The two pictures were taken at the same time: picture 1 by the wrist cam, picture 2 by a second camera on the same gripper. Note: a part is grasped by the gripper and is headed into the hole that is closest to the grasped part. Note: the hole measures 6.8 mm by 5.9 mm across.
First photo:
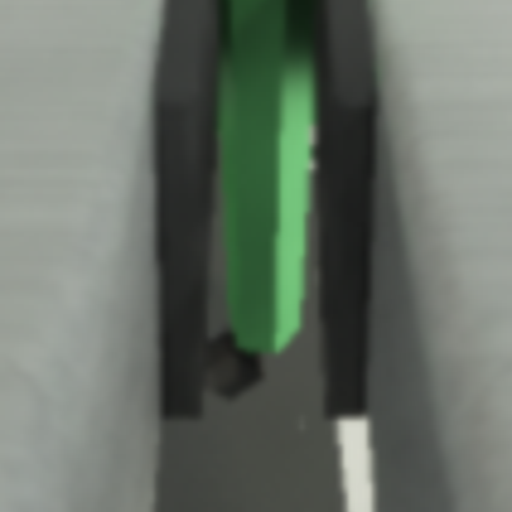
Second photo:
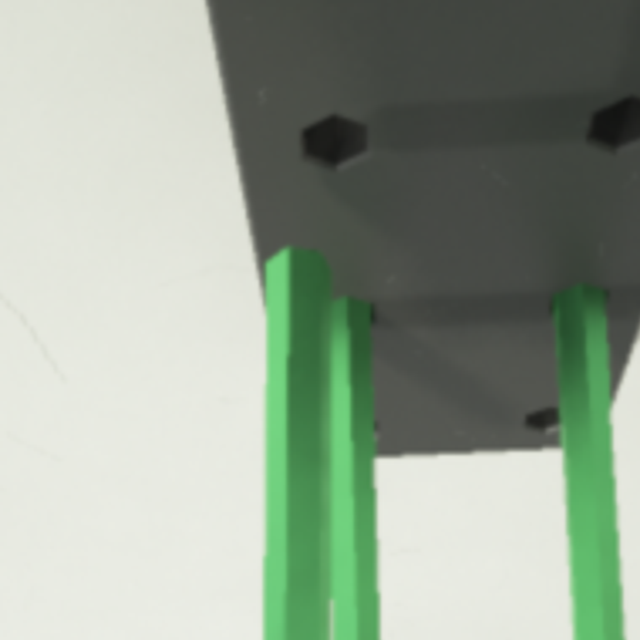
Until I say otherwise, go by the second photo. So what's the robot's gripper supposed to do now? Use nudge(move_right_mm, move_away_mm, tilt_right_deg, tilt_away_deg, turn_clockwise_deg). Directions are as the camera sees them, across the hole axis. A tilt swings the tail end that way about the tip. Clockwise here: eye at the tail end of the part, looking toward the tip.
nudge(3.6, 1.2, 2, 0, 15)
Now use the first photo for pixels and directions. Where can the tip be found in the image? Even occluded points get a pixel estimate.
(263, 323)
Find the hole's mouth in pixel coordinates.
(227, 362)
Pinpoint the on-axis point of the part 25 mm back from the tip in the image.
(264, 198)
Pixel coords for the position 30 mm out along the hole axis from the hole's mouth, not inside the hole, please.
(210, 231)
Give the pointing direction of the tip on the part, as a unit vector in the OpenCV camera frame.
[-0.03, 0.50, 0.86]
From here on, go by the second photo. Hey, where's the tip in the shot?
(299, 263)
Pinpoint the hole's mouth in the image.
(335, 143)
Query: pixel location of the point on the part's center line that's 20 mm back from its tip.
(298, 472)
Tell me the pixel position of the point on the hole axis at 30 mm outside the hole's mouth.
(344, 446)
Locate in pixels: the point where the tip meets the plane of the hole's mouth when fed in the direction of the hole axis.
(296, 135)
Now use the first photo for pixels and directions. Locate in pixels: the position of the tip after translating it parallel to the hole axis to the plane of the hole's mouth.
(267, 373)
